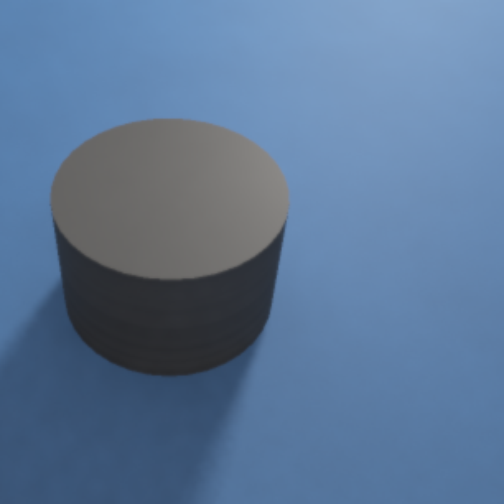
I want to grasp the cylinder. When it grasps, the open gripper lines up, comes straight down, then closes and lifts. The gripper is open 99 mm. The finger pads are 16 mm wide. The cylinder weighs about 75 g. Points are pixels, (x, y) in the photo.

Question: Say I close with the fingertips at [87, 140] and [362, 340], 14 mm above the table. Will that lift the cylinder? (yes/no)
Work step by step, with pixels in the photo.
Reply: Way in: clear.
The fingers overlap it by 21 mm from their tips.
Width at the pads: 53 mm
Once gripped, the pads press on it about 10° from head-on.
Weight: about 75 g
Center of mass: [169, 241], 13 mm horizontally from the middle of where it's gripped
The pads can hold that.
Answer: yes
